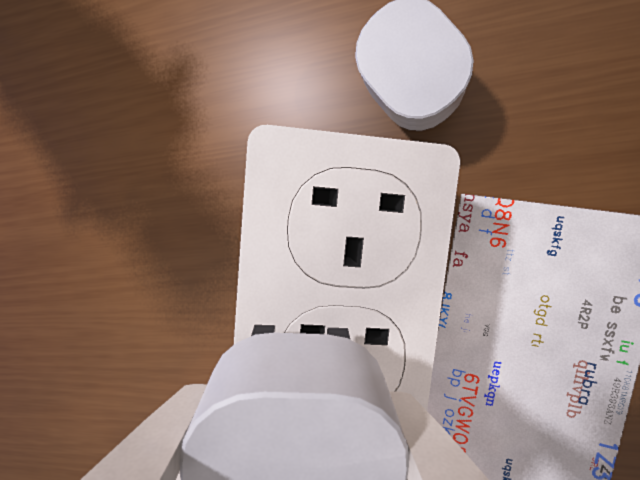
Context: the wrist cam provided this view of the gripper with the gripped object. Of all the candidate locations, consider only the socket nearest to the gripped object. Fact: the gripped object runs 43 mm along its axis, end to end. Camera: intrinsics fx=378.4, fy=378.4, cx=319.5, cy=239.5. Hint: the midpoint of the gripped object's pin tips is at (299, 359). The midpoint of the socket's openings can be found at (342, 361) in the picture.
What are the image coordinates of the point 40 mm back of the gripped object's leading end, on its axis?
(295, 462)
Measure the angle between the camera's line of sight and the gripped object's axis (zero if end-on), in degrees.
31 deg
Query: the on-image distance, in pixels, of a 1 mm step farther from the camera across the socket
2.8
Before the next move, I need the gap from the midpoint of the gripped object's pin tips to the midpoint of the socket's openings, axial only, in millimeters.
8.2 mm
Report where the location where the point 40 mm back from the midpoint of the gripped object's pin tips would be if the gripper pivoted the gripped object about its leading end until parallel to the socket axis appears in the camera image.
(310, 444)
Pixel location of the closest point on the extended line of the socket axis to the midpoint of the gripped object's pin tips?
(346, 373)
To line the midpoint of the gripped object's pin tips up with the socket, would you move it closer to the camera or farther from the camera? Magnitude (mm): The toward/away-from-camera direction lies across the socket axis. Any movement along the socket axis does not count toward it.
Farther, 8.6 mm
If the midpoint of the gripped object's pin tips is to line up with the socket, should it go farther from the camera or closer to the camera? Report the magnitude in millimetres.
Farther, 8.6 mm
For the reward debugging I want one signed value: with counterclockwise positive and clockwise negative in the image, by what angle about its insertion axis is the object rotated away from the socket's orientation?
2°
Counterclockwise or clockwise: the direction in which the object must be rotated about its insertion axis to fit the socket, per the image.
clockwise
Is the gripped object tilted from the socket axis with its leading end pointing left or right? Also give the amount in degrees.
Right, 5 deg
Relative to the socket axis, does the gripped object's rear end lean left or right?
Left
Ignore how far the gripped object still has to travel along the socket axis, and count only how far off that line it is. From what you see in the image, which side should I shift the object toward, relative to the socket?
The right
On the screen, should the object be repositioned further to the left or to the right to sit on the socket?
It should be repositioned further to the right.
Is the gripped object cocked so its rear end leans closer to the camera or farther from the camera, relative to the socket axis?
Farther
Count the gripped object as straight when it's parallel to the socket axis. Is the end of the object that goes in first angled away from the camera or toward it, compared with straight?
toward
